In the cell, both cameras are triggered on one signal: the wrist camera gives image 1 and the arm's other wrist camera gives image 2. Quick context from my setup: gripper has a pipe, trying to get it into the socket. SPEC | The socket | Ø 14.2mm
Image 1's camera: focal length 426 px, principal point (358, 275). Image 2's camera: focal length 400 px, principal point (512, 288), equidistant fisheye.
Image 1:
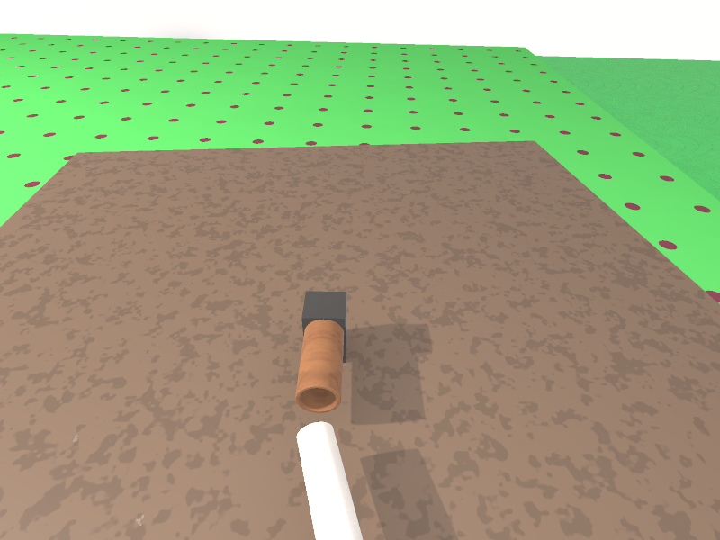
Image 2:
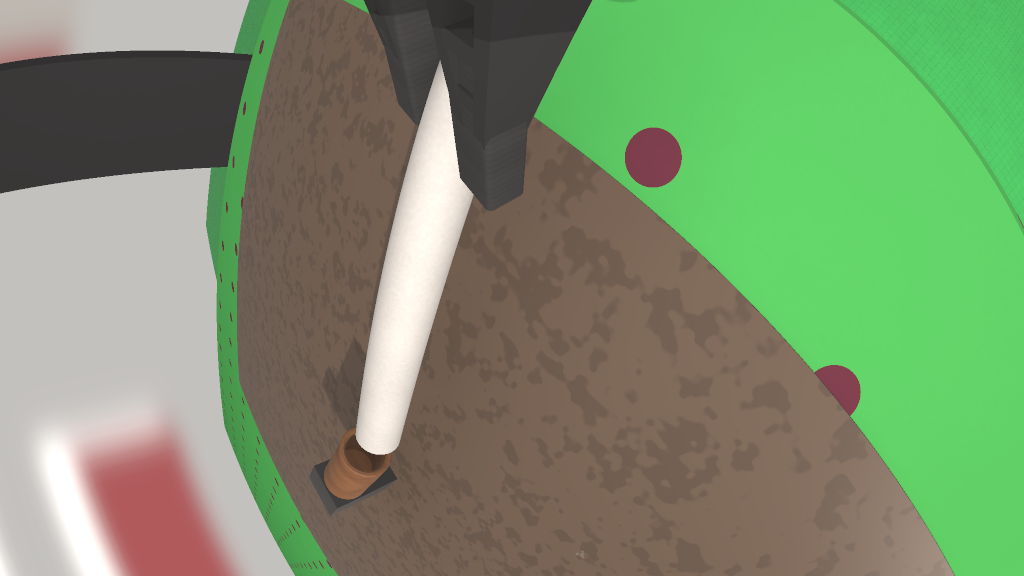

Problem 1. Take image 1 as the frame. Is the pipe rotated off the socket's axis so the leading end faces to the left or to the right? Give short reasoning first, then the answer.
Leading end at (315, 433)
30 mm back along its center line: (333, 515)
If it were straight, that would be at (307, 519)
The difference has a component of 26.2 px to the right
At about 3.15 px/mm, that's 26.2 / 3.15 = 8.3 mm
Its rear end leans asin(8.3 / 30) = 16° that way, so its leading end points to the left
Final answer: left
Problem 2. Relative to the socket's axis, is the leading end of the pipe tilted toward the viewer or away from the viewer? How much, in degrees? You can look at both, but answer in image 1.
away, 2°
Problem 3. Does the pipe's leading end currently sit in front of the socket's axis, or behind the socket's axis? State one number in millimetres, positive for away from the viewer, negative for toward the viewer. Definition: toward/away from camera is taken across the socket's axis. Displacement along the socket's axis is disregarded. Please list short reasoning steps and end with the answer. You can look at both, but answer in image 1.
Image 1: leading end at (315, 433), socket at (318, 400)
Image 2: leading end at (377, 435), socket at (366, 450)
Let g be the gap along the axis, d the offset away from image 1's camera, and s the offset to the right in image 1
s ≈ 0.0 mm
In image 1 it looks 11.9 mm out along the axis: 0.82 g + 0.57 d = 11.9
In image 2 it looks 0.1 mm across the axis (right is positive): 0.52 d - 0.85 s = 0.1
Solving: g = 14.4 mm, d = 0.2 mm
Final answer: 0.2
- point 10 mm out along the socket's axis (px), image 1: (316, 422)
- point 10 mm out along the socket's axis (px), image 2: (373, 440)
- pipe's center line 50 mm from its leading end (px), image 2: (406, 305)
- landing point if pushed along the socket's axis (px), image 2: (366, 450)
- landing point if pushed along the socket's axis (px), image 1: (318, 400)
